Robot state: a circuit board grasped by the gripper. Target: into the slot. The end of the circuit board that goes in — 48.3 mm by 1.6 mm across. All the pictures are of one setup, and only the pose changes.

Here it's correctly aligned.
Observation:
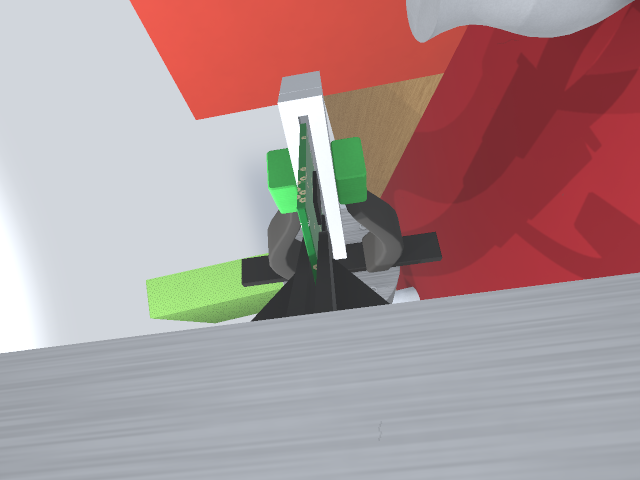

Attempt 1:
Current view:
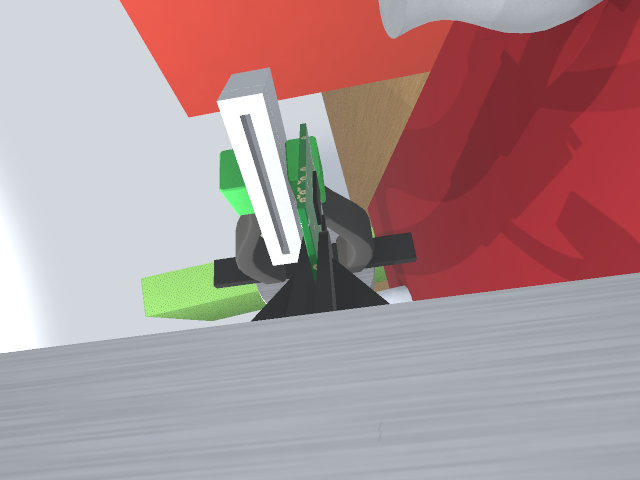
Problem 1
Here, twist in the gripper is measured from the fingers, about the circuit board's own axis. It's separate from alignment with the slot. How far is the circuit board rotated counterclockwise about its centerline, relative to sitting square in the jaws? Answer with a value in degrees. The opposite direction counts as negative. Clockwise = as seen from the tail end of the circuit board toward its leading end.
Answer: 0
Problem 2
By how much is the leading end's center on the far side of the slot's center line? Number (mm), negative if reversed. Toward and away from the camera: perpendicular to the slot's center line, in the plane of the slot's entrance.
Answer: 0.4
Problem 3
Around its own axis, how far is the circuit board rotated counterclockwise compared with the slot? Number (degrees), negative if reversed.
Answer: 0
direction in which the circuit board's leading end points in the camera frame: [-0.03, -0.63, 0.77]

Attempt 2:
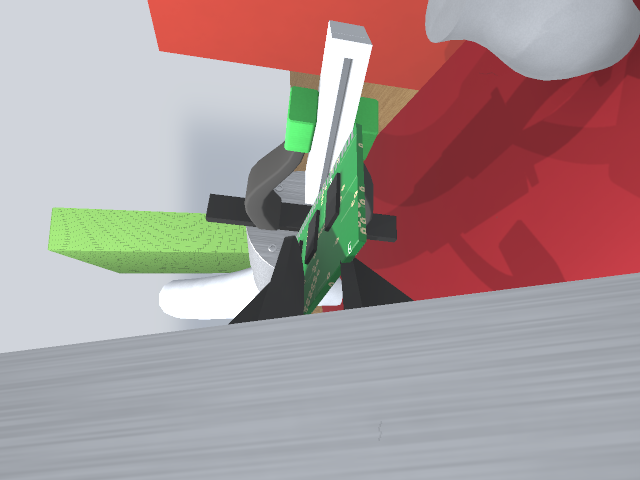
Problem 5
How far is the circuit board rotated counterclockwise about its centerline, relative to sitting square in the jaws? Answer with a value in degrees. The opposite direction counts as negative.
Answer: -31
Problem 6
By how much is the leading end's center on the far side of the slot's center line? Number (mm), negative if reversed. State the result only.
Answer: 5.4
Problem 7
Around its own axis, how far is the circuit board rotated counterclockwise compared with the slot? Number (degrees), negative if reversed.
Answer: -13
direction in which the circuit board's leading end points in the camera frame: [0.06, -0.74, 0.67]

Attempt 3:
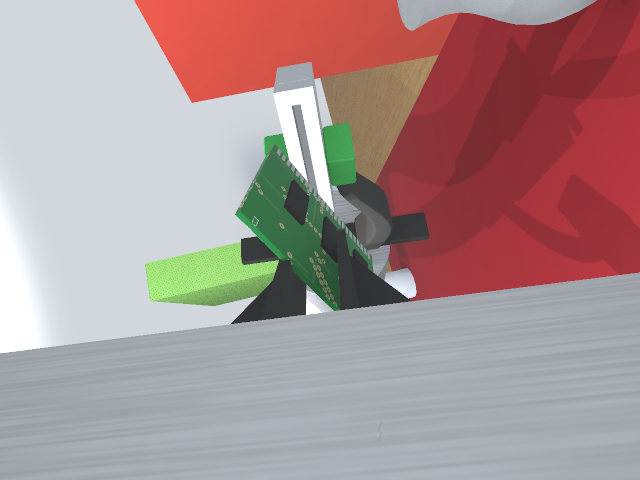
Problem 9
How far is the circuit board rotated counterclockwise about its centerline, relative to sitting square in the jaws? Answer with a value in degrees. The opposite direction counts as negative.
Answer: 29
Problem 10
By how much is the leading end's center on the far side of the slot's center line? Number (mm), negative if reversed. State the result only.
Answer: 0.4
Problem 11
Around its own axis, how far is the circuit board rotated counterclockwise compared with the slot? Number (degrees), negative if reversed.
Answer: 30
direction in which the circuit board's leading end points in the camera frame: [0.06, -0.55, 0.84]

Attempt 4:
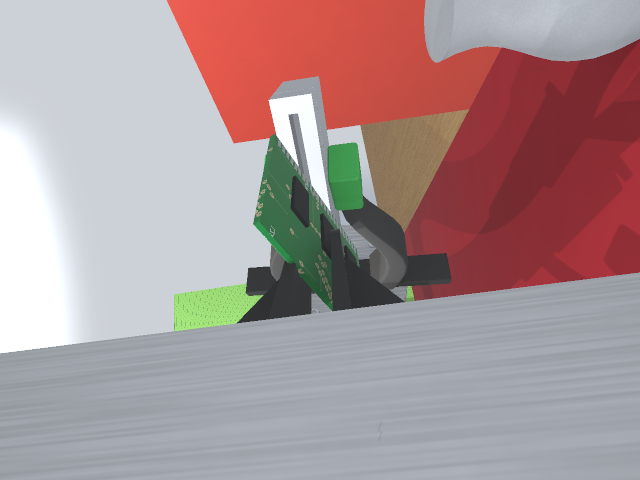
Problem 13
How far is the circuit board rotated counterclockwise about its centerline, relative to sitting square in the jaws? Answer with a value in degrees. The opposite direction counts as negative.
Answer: 21
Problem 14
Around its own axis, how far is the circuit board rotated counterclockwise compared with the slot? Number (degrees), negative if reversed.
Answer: 21
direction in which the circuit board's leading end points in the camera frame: [-0.03, -0.63, 0.77]

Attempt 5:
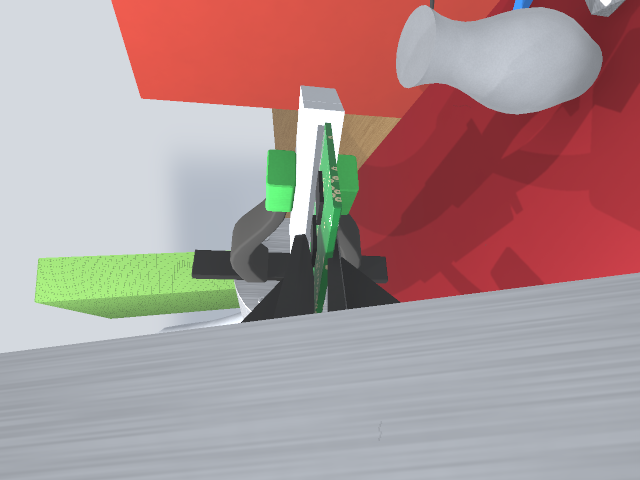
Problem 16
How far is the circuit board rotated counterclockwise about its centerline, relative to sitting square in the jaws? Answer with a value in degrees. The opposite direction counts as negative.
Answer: -16
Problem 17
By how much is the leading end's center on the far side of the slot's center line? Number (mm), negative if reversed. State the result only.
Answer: -5.0
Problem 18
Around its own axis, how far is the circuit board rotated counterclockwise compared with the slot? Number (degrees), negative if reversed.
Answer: 0
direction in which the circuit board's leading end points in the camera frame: [-0.03, -0.63, 0.77]
